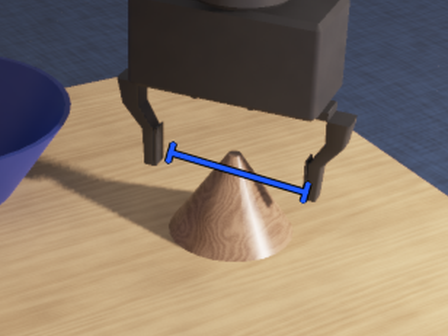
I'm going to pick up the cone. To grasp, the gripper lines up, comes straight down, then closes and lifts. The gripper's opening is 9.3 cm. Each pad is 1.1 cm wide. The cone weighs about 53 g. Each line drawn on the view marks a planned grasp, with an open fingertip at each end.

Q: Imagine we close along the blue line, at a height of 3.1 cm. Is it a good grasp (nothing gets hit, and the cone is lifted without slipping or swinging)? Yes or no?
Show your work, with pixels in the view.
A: Open fingertips: (170, 152) and (305, 192)
Way in: clear.
The fingers overlap it by 1.3 cm from their tips.
They meet a corner or a slope.
That's too steep for friction to hold.
Answer: No
